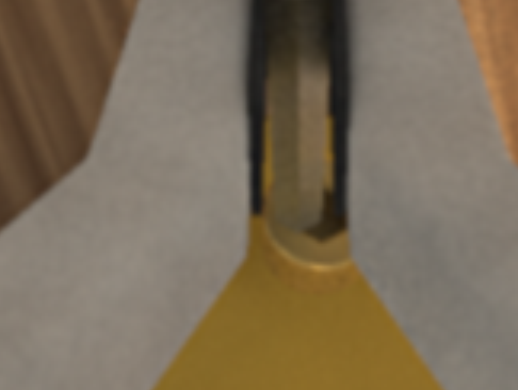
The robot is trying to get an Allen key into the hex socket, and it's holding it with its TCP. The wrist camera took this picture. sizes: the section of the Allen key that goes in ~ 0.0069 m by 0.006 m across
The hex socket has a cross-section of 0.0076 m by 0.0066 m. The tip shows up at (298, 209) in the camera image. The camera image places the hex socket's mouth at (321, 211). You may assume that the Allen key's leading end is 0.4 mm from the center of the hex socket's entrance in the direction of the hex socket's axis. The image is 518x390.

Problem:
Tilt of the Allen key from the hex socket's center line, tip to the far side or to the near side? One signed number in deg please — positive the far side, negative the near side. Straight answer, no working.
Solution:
4

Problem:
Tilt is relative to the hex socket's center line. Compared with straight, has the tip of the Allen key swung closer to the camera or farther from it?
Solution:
farther

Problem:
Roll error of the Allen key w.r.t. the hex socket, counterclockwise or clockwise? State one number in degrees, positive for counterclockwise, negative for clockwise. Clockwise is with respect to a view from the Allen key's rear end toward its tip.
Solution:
-1

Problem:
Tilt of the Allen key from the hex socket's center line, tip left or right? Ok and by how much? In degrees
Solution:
3° right

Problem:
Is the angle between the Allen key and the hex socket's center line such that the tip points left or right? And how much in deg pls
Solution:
3° right

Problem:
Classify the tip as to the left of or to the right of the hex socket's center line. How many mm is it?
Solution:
3 mm left

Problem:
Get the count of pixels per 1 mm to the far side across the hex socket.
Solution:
7.1

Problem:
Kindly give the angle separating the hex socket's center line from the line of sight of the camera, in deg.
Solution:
25

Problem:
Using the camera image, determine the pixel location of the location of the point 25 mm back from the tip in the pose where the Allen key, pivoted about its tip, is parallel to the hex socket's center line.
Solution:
(311, 113)

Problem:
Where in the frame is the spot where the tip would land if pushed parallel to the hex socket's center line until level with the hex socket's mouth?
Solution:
(298, 210)

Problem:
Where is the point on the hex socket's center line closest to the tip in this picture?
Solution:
(322, 210)
